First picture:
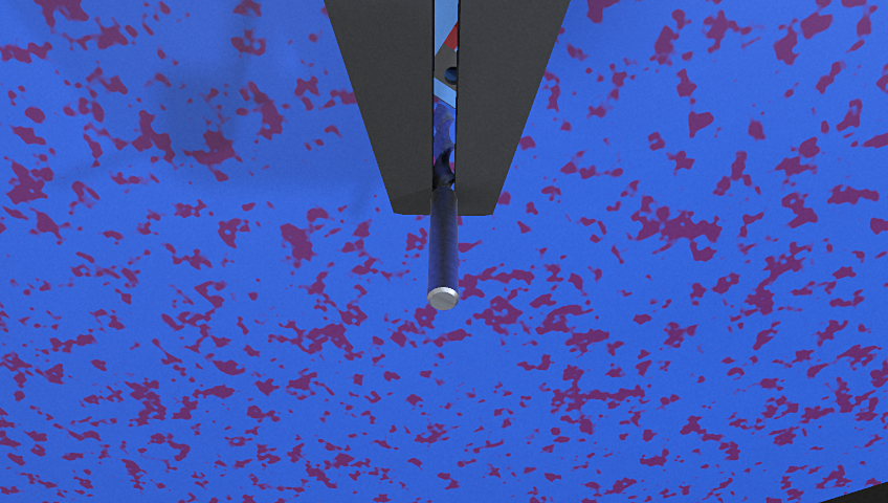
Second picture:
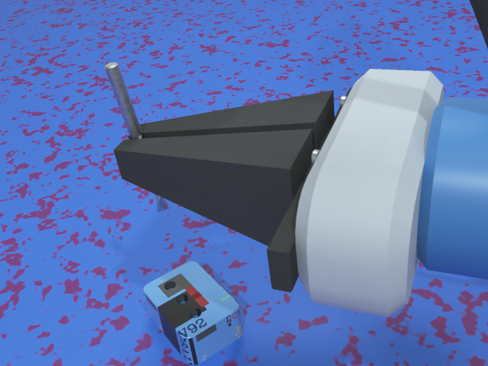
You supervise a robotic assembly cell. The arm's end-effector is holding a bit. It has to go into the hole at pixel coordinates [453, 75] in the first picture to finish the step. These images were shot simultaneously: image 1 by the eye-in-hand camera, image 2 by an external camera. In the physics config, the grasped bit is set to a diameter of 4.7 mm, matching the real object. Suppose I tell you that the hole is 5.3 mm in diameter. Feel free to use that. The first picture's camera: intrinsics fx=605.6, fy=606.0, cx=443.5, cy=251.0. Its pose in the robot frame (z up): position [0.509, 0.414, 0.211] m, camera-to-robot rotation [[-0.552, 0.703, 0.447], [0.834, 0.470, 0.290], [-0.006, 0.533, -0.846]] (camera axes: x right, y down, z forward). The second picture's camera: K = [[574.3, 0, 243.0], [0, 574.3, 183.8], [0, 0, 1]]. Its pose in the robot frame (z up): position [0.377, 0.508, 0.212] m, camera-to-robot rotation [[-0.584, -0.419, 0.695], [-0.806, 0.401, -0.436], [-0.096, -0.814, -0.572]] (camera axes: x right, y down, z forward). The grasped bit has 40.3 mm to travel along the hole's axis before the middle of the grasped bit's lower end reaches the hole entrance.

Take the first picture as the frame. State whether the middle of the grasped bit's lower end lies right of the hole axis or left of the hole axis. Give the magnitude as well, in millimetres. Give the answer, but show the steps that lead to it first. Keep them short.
Leading end at [444, 111], hole at [453, 75]
Gap along the axis ≈ 40.3 mm
Pushed straight in, it lands at [445, 63]
Its miss has a component of 8.3 px left
Scale that way ≈ 3.54 px/mm
Offset = 8.3 / 3.54 = 2.3 mm
So: left, 2.3 mm
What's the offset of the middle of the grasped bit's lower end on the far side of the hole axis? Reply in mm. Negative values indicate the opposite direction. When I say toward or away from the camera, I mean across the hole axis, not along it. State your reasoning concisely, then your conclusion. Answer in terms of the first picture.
The first picture: leading end at [444, 111], hole at [453, 75]
The second picture: leading end at [163, 209], hole at [170, 285]
Let g be the gap along the axis, d the offset away from the first picture's camera, and s the offset to the right in the first picture
s ≈ -2.3 mm
In the first picture it looks 7.7 mm out along the axis: 0.28 g + 0.96 d + 0.02 s = 7.7
In the second picture it looks 29.2 mm out along the axis: 0.73 g + 0.4 d - 0.56 s = 29.2
Solving: g = 40.2 mm, d = -3.7 mm
So: -3.7
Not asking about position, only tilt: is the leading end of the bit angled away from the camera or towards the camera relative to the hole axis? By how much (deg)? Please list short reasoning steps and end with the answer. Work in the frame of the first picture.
If it were straight, the bit would be seen about 19° from end-on
It's seen about 27° from end-on
Its tail end leans 27 - 19 = 8° away from the camera, so its leading end points towards the camera
So: towards, 8 degrees
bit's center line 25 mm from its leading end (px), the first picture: [443, 171]
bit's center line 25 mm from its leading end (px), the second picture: [143, 154]
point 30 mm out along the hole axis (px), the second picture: [157, 231]
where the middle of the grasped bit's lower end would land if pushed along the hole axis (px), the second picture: [179, 283]
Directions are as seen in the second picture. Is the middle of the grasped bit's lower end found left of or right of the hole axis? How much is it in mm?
right, 4.2 mm
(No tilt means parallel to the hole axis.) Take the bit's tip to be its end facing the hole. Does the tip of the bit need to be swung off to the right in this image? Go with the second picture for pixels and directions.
No.
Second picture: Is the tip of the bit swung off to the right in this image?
Yes.
